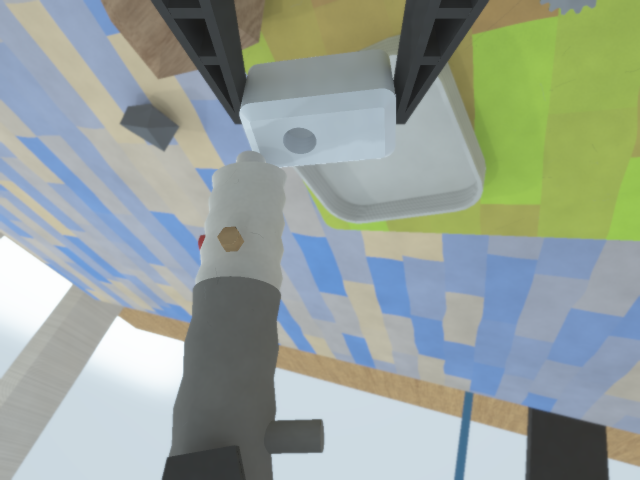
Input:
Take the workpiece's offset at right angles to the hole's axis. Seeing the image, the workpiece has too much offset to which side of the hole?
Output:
The left

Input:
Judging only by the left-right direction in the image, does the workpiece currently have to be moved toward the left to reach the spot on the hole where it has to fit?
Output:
No

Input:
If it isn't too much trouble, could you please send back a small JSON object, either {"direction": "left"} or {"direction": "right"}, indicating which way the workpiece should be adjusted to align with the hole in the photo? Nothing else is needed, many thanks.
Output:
{"direction": "right"}

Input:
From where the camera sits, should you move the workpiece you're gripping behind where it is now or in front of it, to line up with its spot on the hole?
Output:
In front

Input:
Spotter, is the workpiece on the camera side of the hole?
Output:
No

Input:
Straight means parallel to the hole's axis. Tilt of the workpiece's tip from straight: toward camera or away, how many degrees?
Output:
Toward, 4°

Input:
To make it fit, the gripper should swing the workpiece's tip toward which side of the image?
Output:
Right

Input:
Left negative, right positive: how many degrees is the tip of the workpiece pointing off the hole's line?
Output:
-2°

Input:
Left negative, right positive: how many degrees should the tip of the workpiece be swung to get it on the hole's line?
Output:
2°
